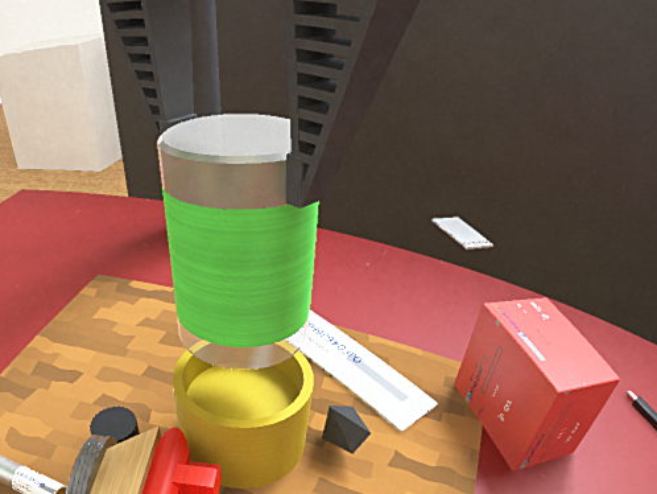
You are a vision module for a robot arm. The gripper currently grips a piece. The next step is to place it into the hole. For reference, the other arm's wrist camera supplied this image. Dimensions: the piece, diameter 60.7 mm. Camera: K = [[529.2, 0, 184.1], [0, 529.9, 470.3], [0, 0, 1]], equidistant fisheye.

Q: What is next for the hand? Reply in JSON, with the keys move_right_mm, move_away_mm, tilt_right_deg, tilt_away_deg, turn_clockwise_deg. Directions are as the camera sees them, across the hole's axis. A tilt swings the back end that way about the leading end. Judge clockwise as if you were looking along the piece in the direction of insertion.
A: {"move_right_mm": 0.0, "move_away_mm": 0.0, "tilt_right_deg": 0, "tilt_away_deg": 0, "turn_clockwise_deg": 0}
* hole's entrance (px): [243, 374]
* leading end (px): [242, 329]
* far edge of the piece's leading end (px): [242, 296]
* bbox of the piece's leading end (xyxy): [183, 296, 302, 369]
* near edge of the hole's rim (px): [242, 419]
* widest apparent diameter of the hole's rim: 121 px
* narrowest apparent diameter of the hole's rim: 83 px
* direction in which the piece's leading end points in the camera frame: [0.08, 0.60, 0.80]
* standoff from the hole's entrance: 29 mm
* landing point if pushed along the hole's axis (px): [243, 374]
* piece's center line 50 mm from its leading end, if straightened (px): [241, 236]
